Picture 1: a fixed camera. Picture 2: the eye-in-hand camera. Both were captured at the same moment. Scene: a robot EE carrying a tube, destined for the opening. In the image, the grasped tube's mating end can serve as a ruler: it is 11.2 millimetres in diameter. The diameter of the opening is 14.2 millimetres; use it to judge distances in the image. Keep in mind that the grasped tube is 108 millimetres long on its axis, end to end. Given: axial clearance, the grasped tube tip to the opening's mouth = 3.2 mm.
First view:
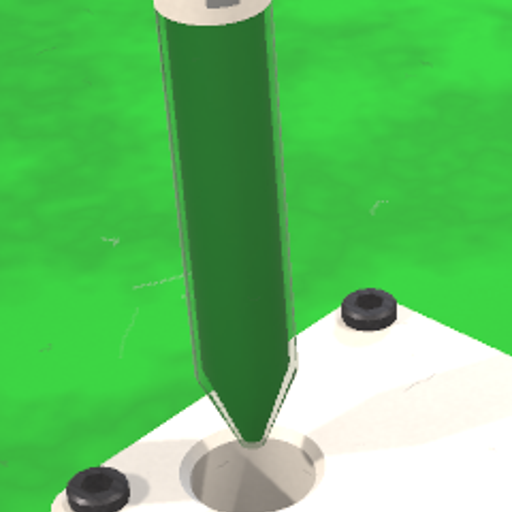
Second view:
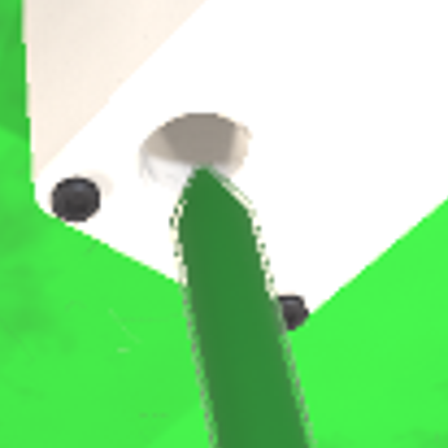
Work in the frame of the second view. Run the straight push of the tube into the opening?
Yes. It's lined up and straight, so push it straight in.
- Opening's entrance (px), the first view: (252, 468)
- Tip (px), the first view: (253, 441)
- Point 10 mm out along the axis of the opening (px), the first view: (246, 396)
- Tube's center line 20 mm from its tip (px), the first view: (239, 292)
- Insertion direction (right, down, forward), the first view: [0.02, 0.77, 0.63]
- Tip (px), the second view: (202, 170)
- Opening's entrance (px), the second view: (197, 159)
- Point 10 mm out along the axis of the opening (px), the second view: (207, 208)
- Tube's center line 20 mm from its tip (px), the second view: (225, 275)
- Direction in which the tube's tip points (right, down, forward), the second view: [-0.22, -0.73, 0.65]
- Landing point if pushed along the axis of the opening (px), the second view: (199, 154)
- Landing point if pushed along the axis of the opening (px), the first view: (255, 464)
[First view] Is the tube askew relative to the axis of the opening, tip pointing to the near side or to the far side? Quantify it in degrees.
0.0 deg
